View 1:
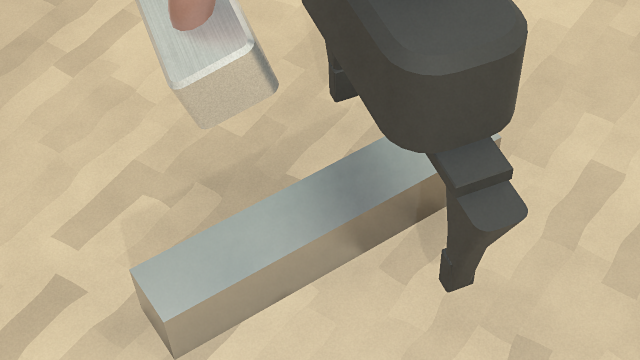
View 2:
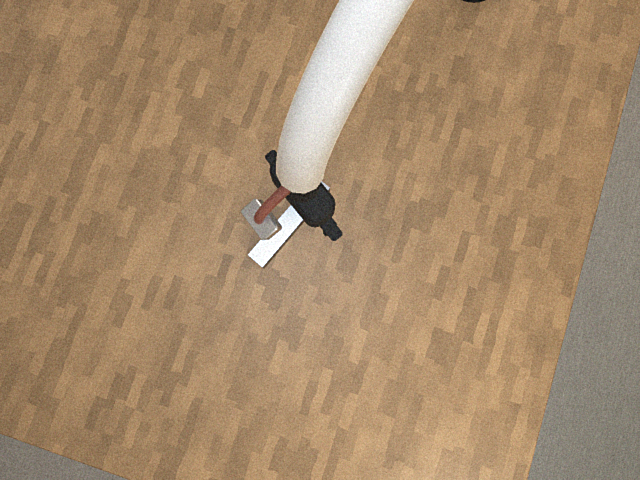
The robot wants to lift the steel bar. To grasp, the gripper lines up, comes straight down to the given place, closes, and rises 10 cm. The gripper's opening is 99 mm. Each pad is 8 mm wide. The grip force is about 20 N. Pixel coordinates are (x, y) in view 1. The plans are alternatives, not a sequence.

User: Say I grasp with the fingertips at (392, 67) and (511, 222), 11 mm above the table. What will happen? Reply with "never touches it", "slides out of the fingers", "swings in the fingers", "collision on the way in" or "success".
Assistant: swings in the fingers

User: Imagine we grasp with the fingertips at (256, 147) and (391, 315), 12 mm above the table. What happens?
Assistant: It's held firmly, and lifts cleanly.

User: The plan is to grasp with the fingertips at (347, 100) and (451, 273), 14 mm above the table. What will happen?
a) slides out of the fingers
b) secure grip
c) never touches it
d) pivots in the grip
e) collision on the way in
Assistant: d

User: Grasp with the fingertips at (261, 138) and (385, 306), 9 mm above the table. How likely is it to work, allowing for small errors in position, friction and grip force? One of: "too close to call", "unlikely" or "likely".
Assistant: likely
